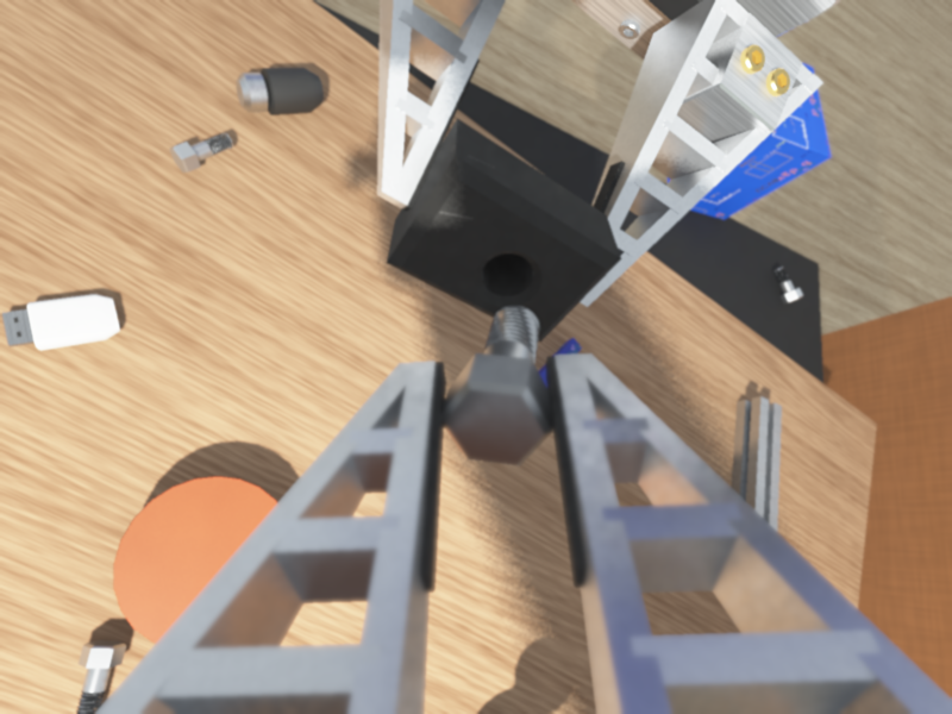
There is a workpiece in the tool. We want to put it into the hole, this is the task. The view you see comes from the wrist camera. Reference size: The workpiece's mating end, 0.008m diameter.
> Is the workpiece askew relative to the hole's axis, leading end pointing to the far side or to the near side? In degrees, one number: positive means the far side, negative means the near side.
13
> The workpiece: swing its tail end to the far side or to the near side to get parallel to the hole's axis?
far side
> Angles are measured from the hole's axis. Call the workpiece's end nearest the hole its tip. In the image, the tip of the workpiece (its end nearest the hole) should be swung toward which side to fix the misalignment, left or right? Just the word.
left
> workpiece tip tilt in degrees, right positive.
8
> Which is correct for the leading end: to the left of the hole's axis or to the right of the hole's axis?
right
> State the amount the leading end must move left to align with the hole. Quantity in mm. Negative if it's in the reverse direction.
1
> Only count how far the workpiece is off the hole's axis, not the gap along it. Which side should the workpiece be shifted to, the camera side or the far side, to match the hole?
The camera side, 1 mm.
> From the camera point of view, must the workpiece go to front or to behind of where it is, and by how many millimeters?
To front, 1 mm
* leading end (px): (515, 326)
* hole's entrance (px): (507, 280)
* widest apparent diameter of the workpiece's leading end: 46 px
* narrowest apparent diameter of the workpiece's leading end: 41 px
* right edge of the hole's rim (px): (534, 277)
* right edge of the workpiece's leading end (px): (539, 325)
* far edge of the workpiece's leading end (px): (516, 346)
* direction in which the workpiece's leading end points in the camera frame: [0.16, -0.51, 0.85]
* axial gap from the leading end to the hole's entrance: 11 mm
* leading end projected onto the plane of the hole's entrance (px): (512, 286)
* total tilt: 15°
